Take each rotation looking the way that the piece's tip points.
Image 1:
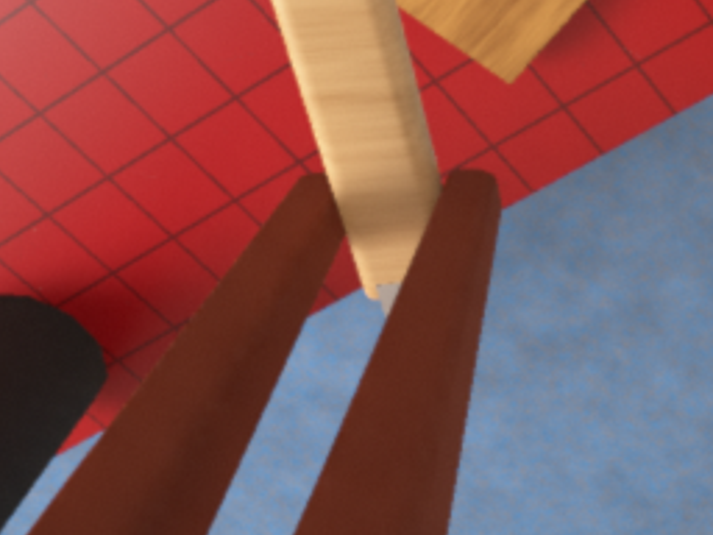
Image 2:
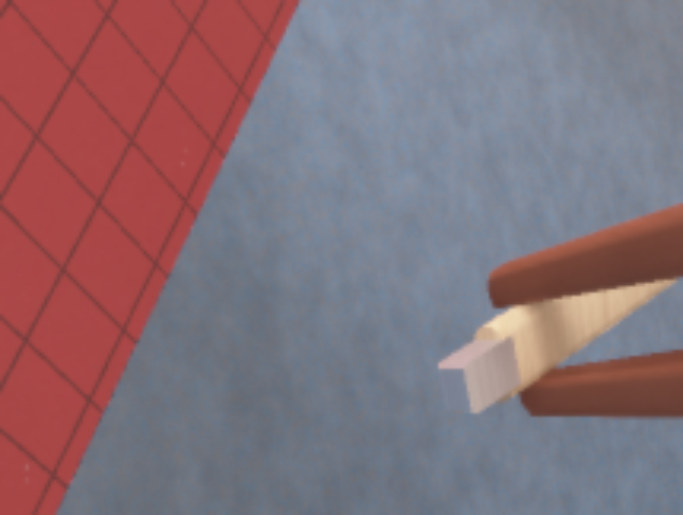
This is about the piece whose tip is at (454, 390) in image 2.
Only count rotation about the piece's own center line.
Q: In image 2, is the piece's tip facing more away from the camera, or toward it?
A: toward

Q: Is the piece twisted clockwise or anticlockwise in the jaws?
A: anticlockwise
